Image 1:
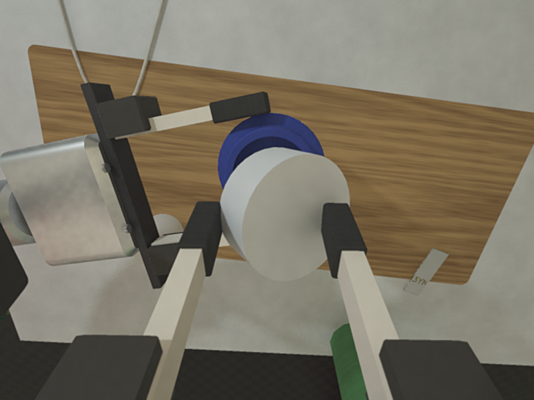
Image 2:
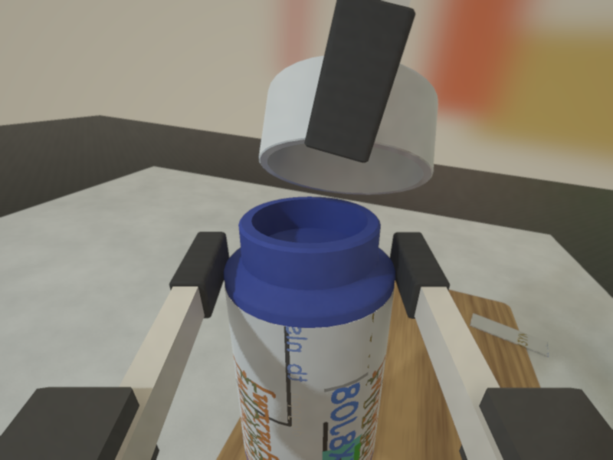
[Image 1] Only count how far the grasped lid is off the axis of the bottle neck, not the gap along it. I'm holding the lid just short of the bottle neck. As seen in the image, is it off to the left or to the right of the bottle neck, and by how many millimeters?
To the right, 0.9 mm
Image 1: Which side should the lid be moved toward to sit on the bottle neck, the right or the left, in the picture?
left
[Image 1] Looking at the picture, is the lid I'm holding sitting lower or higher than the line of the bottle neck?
lower
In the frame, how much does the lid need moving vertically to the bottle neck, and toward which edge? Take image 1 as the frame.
9.9 mm, toward the top edge
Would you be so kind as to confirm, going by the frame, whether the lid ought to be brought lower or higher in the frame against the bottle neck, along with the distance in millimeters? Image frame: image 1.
Higher, 9.9 mm
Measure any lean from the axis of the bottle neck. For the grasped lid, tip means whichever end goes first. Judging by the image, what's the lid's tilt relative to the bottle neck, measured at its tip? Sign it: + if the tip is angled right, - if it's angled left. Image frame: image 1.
-32°
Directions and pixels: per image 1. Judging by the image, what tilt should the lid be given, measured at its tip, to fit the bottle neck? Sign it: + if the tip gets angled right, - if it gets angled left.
32°
